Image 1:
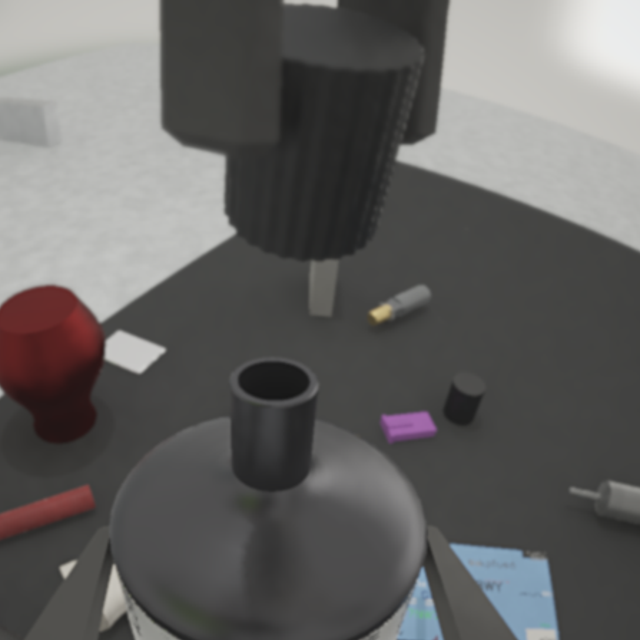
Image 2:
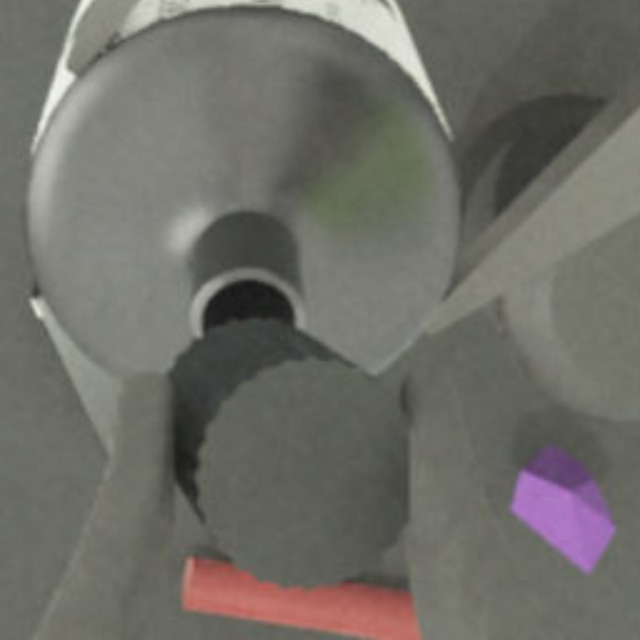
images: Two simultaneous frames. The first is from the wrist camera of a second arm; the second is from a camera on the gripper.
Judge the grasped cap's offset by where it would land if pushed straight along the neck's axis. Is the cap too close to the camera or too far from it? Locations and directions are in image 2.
Too close
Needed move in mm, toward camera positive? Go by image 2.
-4.3 mm
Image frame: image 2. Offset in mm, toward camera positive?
4.3 mm
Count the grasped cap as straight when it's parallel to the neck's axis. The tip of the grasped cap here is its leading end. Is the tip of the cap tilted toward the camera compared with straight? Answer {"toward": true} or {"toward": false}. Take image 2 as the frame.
{"toward": false}
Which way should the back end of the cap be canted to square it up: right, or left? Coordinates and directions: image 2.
It should be canted left.
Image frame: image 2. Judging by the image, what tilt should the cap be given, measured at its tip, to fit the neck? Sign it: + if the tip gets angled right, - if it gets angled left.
11°
